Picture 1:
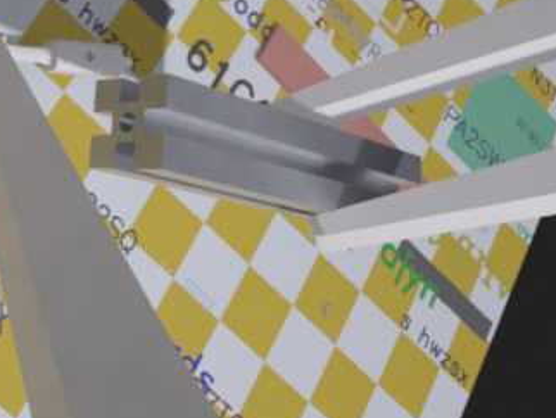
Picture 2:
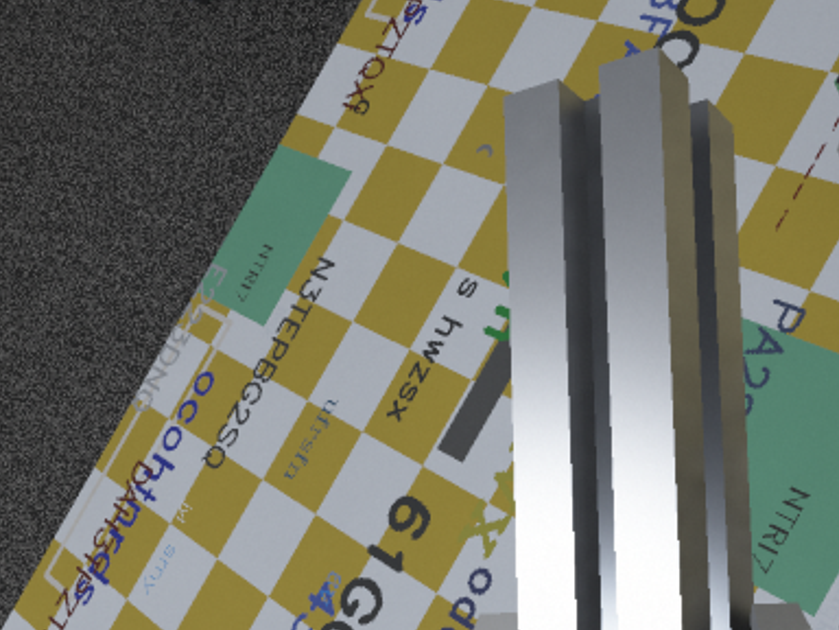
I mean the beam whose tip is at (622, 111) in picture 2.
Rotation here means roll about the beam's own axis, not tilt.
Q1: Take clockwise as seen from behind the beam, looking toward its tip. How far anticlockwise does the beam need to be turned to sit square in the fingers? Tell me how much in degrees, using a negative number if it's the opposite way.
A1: -28

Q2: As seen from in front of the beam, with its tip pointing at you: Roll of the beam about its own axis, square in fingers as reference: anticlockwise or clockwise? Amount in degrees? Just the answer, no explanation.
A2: 28 deg clockwise

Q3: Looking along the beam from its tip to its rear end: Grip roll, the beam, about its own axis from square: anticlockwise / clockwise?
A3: Clockwise

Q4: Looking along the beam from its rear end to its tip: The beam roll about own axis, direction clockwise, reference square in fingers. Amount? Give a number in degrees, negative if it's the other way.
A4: -28
